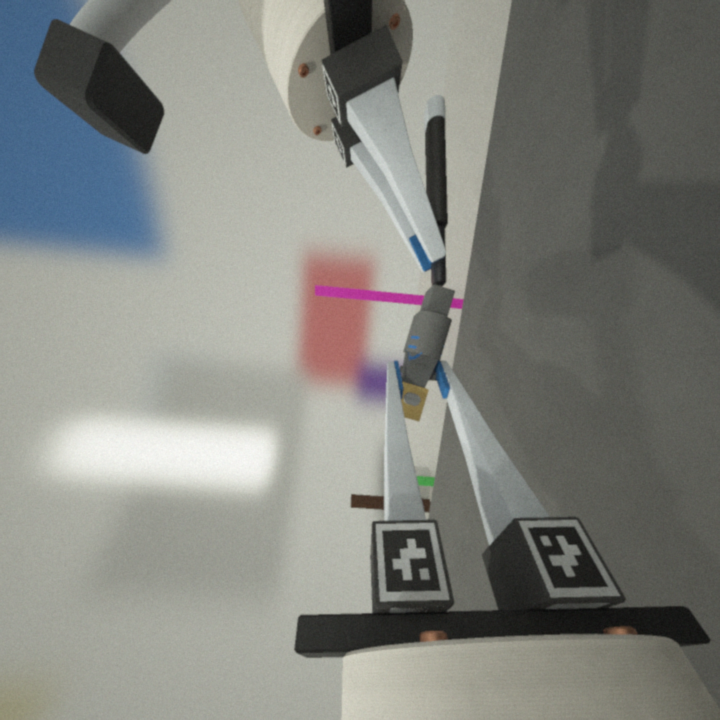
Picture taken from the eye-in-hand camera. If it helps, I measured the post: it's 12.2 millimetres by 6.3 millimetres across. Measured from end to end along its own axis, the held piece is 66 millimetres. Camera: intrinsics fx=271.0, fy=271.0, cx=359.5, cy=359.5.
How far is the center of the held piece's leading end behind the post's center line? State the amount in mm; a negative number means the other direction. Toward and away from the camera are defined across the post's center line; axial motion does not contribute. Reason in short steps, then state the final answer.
Leading end at [439, 291], post at [438, 287]
Gap along the axis ≈ 2.6 mm
Pushed straight on, it lands at [439, 286]
Its miss has a component of 0.8 px toward the viewer
Scale that way ≈ 0.53 px/mm
Offset = 0.8 / 0.53 = 1.5 mm
Final answer: -1.5
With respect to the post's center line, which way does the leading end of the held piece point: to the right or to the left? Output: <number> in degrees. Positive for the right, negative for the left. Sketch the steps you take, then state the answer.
Leading end at [439, 291]
50 mm back along its center line: [411, 384]
If it were straight, that would be at [442, 389]
The difference has a component of 29.9 px to the left
At about 2.01 px/mm, that's 29.9 / 2.01 = 14.9 mm
Its tail end leans asin(14.9 / 50) = 17° that way, so its leading end points to the right
Final answer: 17
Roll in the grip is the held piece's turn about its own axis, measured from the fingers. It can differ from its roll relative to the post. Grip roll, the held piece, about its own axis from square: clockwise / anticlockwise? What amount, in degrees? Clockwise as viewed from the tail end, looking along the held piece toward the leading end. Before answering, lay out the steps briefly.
Across its leading end, its midline runs from [429, 288] to [450, 294]
Square in the fingers, that would run from [429, 288] to [449, 294]
So it's rolled about 0°
Final answer: 0°
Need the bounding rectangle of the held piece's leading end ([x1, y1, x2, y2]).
[425, 283, 455, 298]
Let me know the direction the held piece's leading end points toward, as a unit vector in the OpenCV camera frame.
[0.28, -0.96, -0.01]
